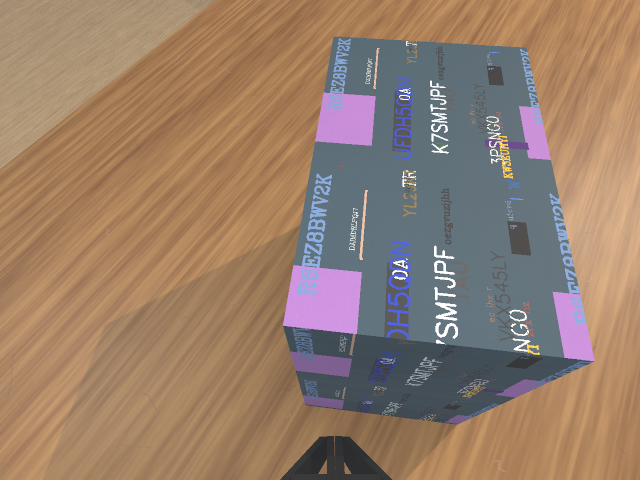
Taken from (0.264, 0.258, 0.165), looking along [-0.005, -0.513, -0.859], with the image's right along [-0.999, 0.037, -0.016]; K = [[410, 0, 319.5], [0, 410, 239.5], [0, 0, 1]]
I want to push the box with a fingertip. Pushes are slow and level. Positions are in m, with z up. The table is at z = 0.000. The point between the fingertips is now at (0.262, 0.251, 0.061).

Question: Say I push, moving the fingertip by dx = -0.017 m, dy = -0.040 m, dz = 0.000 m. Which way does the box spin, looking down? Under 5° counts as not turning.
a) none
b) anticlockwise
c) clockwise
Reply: a

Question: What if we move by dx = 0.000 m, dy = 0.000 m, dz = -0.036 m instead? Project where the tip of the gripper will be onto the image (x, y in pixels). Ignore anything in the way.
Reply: (332, 456)

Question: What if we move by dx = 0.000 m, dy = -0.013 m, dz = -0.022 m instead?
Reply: (330, 402)
